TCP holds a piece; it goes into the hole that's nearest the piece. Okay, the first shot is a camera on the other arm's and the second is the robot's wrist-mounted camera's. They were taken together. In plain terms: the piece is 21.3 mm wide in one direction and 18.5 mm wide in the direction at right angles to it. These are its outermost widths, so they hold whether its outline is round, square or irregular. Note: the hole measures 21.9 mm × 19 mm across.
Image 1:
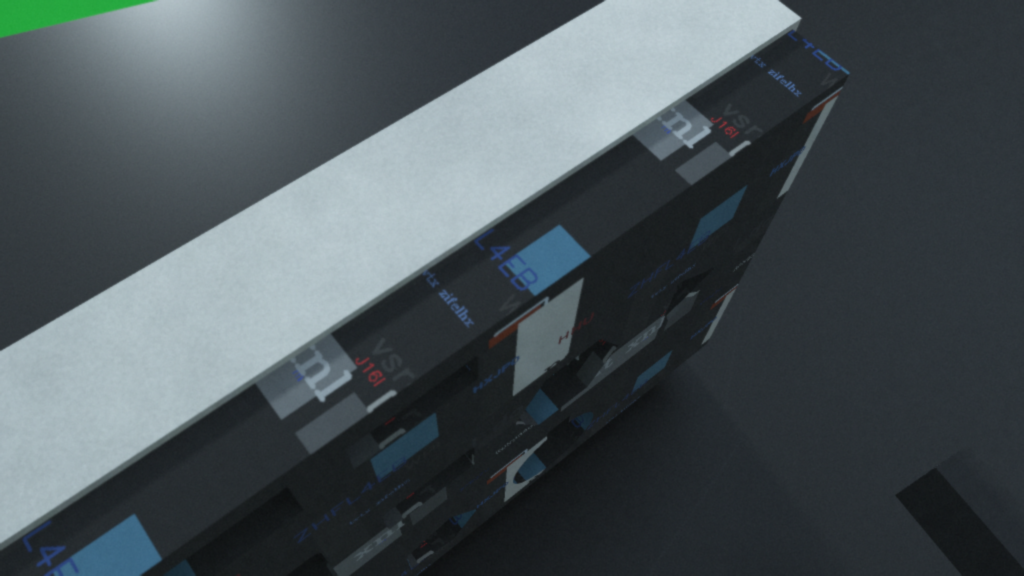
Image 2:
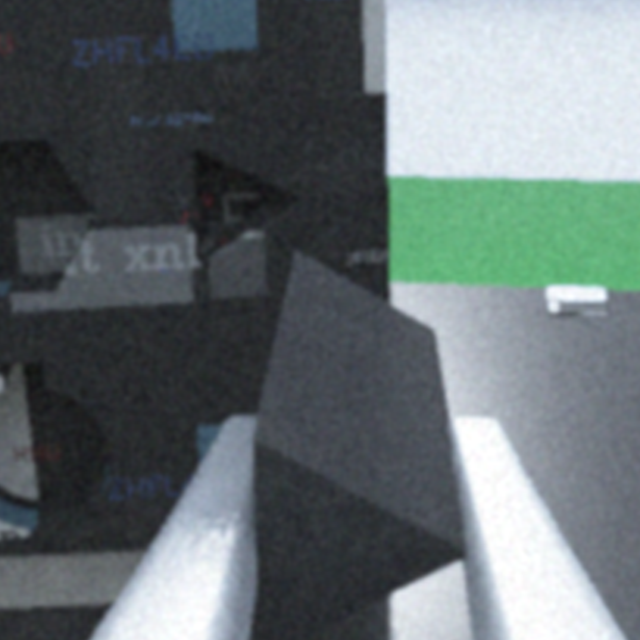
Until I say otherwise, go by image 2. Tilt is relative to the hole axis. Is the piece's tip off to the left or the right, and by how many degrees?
The right, 7.7°
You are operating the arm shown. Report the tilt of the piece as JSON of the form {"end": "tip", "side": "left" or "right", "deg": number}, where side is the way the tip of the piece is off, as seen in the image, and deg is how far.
{"end": "tip", "side": "right", "deg": 7.7}
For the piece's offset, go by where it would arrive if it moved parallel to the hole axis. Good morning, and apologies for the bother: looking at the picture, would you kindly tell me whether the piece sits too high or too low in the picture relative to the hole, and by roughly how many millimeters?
Too low, by 1 mm
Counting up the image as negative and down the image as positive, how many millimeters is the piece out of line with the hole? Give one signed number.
+1 mm
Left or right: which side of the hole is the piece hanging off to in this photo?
right
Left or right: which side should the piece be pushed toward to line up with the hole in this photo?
left
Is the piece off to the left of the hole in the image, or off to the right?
It's off to the right.
